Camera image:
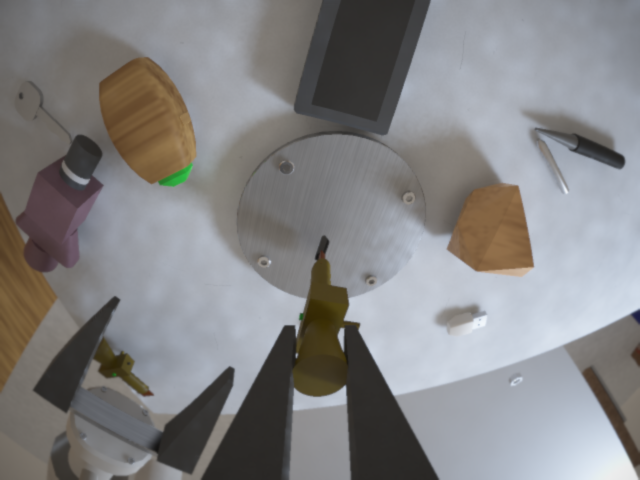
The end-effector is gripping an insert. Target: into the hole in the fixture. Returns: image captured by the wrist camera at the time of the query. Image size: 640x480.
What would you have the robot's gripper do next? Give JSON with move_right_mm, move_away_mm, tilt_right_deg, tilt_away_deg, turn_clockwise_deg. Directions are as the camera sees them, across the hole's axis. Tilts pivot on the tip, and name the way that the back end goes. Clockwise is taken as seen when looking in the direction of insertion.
{"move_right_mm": 1.7, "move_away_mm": -2.2, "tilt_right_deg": 4, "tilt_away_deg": 3, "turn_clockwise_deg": 3}
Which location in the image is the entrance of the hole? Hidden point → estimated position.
(322, 248)
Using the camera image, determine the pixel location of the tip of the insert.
(320, 261)
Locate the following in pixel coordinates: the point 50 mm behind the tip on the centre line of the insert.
(320, 341)
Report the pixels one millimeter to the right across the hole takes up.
2.1
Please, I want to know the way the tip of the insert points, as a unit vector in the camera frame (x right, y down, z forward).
[0.01, -0.50, 0.86]
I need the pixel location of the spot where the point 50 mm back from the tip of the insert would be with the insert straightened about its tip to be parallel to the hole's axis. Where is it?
(331, 344)
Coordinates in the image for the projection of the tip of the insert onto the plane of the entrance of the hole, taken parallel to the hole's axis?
(319, 252)
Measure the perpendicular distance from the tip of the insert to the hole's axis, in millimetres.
3 mm
